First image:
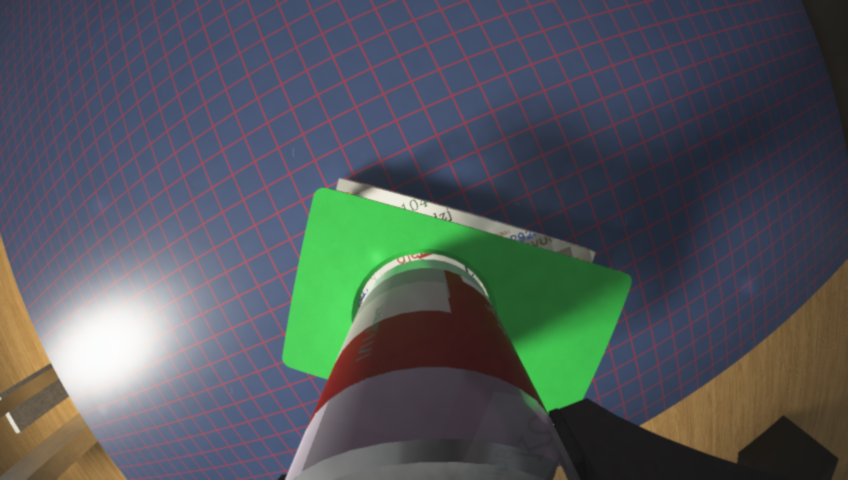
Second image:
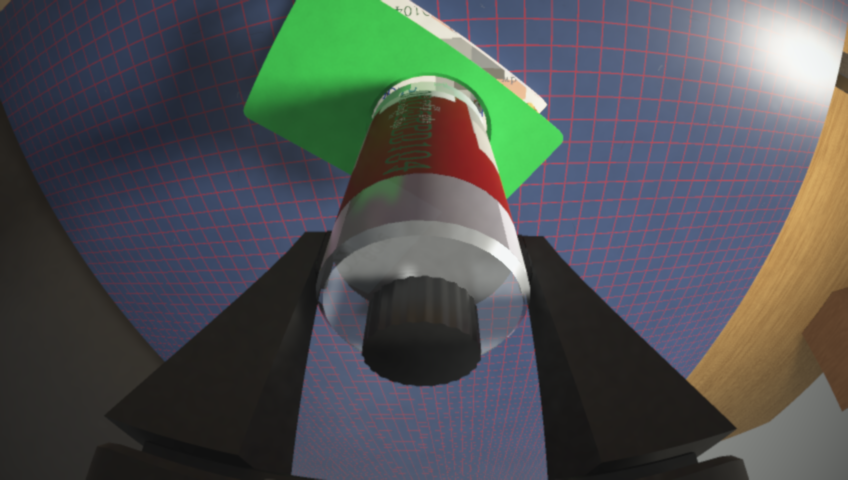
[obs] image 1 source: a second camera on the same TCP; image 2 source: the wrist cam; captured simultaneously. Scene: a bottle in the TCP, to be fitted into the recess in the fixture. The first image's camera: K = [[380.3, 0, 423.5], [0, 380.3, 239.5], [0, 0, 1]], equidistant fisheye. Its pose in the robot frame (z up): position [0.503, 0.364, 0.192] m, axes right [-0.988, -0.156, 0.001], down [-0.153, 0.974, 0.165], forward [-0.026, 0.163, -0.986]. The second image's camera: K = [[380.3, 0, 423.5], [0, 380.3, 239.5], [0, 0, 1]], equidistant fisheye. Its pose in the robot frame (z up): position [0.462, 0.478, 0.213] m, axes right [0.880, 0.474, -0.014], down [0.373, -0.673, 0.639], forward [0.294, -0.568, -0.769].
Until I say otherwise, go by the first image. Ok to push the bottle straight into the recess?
Yes. It's lined up and straight, so guide it straight in.
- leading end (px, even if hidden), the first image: (426, 322)
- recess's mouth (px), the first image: (424, 321)
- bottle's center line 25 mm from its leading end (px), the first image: (427, 351)
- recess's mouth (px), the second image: (428, 133)
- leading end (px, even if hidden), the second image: (427, 134)
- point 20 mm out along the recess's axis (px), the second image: (428, 153)
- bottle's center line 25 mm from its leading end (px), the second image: (426, 160)
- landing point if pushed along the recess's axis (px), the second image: (427, 133)
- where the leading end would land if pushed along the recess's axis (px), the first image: (426, 320)
